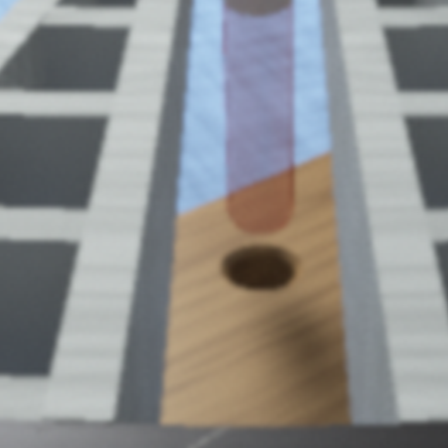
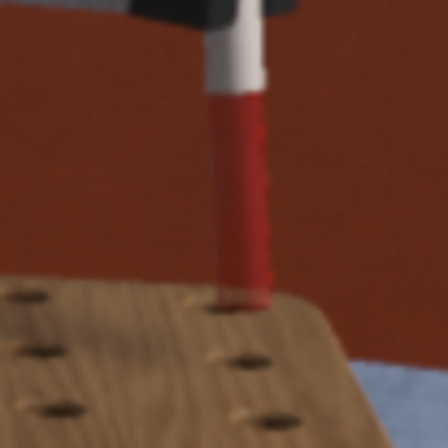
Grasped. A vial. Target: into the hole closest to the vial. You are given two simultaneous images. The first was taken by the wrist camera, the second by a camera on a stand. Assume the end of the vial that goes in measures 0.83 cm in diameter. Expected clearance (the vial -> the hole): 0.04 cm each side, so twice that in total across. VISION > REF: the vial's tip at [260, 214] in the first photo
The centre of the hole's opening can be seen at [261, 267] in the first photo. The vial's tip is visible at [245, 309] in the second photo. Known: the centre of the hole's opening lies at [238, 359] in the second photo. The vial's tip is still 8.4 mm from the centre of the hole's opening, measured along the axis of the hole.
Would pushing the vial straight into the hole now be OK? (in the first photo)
Not yet. Swing the vial's top 11.1 degrees away from the camera, pivoting on its tip. Then guide it straight in.
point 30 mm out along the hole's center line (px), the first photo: [261, 65]
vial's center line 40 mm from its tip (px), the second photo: [233, 55]
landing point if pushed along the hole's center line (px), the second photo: [239, 359]
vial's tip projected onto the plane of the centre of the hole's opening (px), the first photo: [260, 267]
